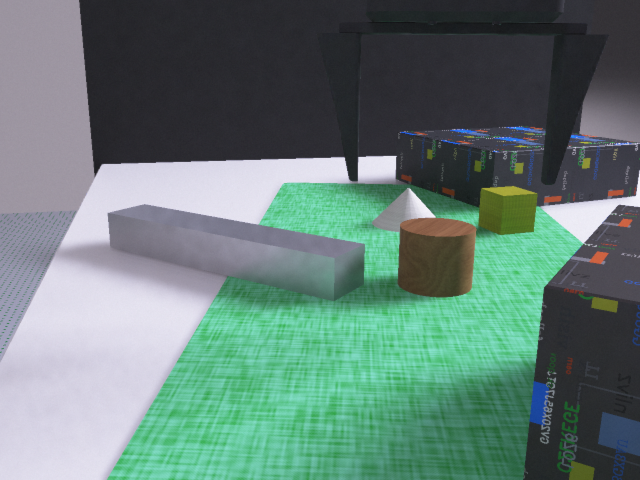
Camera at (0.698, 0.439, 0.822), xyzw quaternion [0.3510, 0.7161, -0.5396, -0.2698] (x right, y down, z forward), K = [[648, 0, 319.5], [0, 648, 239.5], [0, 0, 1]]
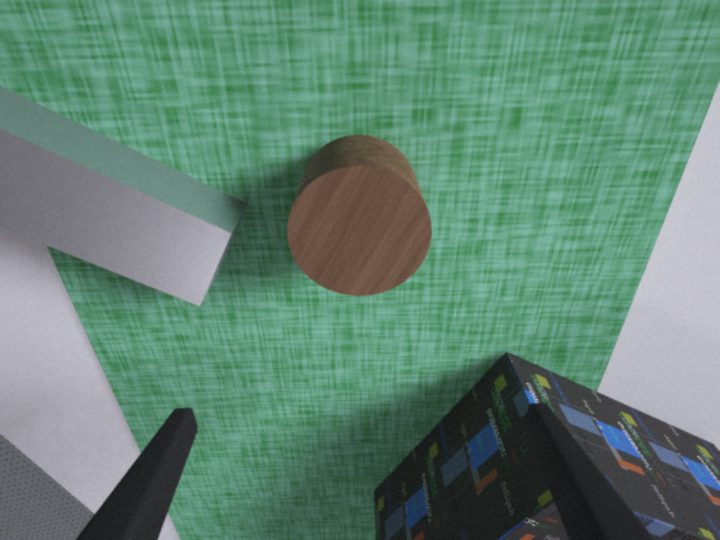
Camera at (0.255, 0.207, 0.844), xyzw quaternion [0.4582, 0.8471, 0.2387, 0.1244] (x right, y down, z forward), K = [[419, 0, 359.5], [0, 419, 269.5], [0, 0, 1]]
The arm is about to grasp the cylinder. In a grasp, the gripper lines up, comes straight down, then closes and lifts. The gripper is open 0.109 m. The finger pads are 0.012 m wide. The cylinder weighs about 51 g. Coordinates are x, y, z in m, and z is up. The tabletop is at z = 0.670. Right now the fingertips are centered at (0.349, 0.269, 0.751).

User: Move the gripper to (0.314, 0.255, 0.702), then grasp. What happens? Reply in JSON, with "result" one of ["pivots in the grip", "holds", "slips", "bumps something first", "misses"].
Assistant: {"result": "holds"}

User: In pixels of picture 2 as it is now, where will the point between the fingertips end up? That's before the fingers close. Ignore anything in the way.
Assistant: (378, 246)

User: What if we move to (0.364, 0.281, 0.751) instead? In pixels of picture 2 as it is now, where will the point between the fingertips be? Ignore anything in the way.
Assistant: (364, 451)

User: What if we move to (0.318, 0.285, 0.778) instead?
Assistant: (482, 454)

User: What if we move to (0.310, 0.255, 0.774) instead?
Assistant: (403, 378)

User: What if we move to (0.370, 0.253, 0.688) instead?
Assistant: (306, 319)

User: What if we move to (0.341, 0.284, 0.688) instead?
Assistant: (396, 305)

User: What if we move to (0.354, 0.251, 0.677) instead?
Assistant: (320, 279)

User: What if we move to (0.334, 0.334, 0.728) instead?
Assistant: (512, 407)
